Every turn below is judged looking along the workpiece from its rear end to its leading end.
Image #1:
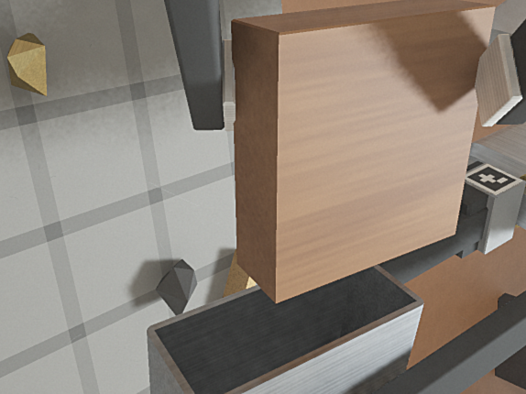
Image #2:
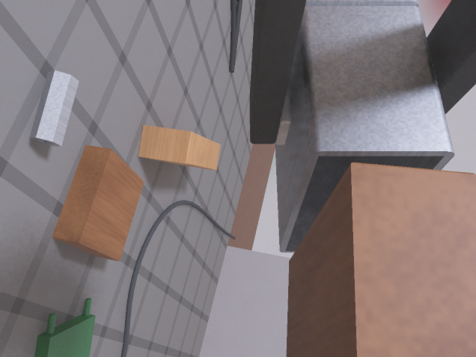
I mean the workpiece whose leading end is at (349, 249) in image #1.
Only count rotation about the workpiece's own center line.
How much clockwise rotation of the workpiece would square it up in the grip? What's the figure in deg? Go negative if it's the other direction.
29
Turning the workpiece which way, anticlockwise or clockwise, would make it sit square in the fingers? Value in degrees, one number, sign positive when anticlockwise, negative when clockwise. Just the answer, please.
-29
